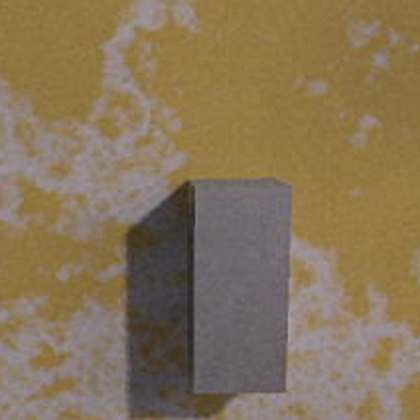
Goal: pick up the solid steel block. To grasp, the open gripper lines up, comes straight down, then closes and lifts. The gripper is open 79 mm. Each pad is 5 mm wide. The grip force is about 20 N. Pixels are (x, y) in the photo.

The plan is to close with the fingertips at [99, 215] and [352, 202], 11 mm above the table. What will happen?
It's held firmly, and lifts cleanly.
